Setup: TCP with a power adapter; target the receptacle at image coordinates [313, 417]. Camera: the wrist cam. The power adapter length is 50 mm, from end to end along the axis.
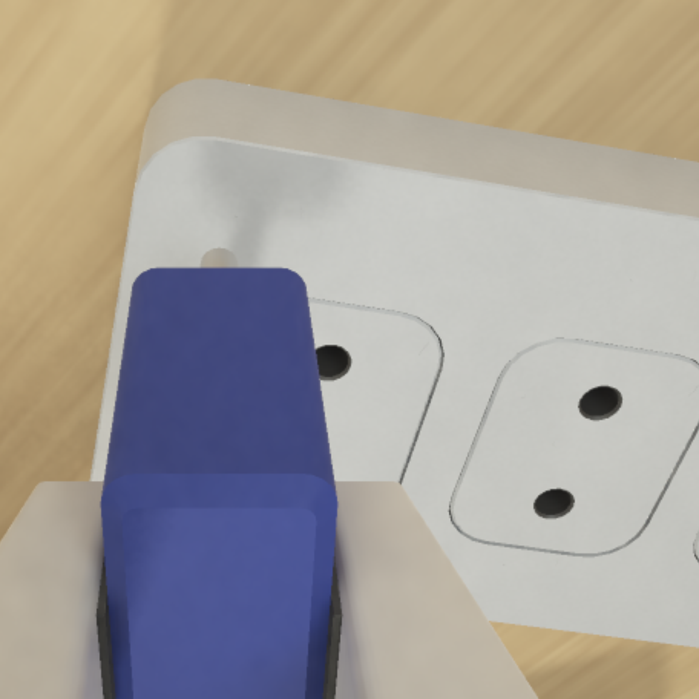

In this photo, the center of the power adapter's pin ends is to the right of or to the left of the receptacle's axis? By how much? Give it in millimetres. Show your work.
Tip at [219, 329], receptacle at [313, 417]
Gap along the axis ≈ 9.6 mm
Pushed straight in, it lands at [219, 289]
Its miss has a component of 84.7 px to the left
Scale that way ≈ 7.4 px/mm
Offset = 84.7 / 7.4 = 11.4 mm
Answer: 11.4 mm left
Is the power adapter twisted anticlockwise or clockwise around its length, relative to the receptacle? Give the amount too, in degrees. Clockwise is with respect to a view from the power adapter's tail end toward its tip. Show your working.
Across its tip, its midline runs from [202, 329] to [236, 329]
Matched to the receptacle, that would run from [202, 327] to [236, 332]
So it's rolled about 10° anticlockwise
Answer: 10° anticlockwise
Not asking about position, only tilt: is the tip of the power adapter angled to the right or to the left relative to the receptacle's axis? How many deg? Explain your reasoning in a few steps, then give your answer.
Tip at [219, 329]
50 mm back along its center line: [219, 680]
If it were straight, that would be at [219, 680]
The difference has a component of 0.0 px to the left
At about 12.69 px/mm, that's 0.0 / 12.69 = 0.0 mm
Its tail end leans asin(0.0 / 50) = 0° that way
Answer: 0°
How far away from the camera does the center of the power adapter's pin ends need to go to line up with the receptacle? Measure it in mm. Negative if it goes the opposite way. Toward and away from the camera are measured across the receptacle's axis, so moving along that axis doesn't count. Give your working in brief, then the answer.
Tip at [219, 329], receptacle at [313, 417]
Gap along the axis ≈ 9.6 mm
Pushed straight in, it lands at [219, 289]
Its miss has a component of 134.3 px nearer to the camera
Scale that way ≈ 6.08 px/mm
Offset = 134.3 / 6.08 = 22.1 mm
Answer: 22.1
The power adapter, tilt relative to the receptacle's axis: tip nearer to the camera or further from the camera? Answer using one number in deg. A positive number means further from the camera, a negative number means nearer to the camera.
0
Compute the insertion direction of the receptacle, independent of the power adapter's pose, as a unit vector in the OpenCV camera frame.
[0.00, -0.50, 0.87]
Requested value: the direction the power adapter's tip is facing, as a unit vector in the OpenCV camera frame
[0.00, -0.50, 0.87]
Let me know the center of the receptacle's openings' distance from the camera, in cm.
14.3 cm
